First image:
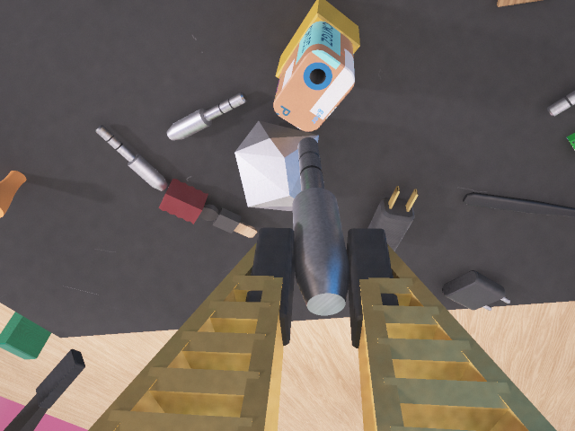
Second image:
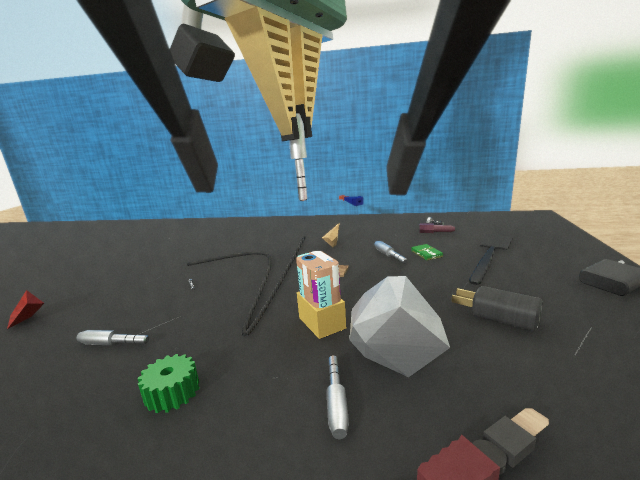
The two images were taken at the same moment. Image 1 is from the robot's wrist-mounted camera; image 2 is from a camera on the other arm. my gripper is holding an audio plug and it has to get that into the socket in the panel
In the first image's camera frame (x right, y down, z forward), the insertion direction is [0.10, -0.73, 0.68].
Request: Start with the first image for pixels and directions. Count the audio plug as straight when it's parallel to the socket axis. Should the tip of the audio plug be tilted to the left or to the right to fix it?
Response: The tip should be tilted to the right.

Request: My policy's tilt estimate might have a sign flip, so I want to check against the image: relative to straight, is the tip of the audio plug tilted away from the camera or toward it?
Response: The tip is tilted away from the camera.

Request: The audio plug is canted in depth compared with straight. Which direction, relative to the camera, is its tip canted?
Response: Away from the camera
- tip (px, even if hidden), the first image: [307, 144]
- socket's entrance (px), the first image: [317, 76]
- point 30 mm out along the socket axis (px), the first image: [314, 116]
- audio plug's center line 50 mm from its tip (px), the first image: [321, 265]
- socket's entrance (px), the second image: [308, 257]
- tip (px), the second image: [303, 200]
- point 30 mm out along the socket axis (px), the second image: [305, 220]
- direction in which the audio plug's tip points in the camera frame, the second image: [0.09, 0.97, 0.21]
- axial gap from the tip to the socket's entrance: 45.8 mm
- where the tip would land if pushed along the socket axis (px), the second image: [308, 258]
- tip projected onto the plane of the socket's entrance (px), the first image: [314, 77]
